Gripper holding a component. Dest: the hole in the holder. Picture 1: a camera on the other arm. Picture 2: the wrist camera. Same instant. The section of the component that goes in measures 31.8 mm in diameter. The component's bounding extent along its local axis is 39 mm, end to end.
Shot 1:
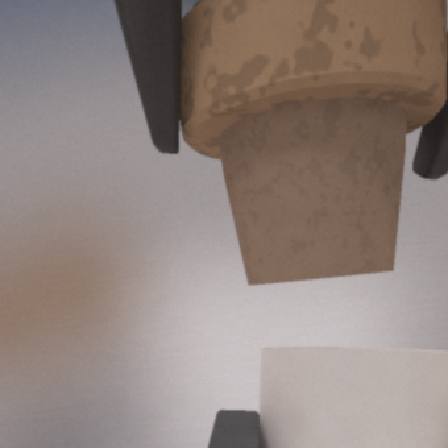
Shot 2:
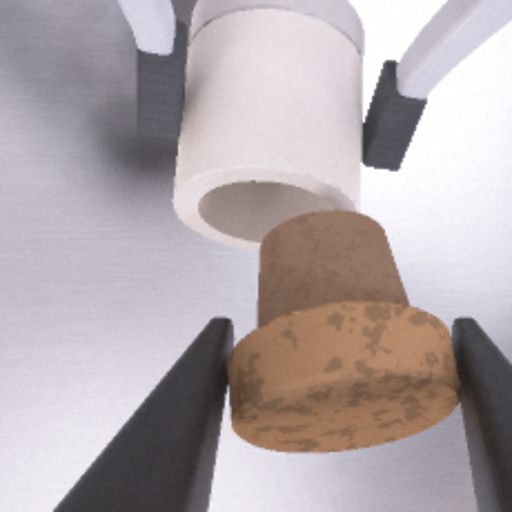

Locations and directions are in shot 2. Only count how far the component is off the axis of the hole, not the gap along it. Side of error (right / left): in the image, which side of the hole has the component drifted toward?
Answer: Right
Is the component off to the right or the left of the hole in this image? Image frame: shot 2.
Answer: The right
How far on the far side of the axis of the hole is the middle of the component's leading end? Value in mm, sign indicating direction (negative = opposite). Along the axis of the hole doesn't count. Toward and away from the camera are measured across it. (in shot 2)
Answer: -13
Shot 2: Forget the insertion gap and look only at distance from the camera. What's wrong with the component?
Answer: Too close to the camera.
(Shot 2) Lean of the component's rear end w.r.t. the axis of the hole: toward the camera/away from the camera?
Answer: Toward
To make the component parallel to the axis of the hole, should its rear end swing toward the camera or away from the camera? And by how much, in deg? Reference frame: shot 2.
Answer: Away, 9°
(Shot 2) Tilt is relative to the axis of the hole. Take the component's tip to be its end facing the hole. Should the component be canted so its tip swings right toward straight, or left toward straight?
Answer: Right
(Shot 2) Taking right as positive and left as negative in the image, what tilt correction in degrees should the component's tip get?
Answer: 9°
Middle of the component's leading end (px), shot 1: [319, 278]
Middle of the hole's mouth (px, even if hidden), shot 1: [357, 351]
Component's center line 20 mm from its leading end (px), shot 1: [312, 161]
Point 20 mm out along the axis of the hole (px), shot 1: [362, 258]
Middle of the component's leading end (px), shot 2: [323, 247]
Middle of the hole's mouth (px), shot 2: [267, 215]
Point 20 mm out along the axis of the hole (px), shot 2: [262, 296]
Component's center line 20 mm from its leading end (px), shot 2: [335, 331]
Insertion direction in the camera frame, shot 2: [0.03, -0.96, 0.27]
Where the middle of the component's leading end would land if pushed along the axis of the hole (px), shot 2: [325, 192]
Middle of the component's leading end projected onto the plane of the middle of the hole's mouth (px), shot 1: [316, 347]
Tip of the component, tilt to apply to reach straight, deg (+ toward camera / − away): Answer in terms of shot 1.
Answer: 11°
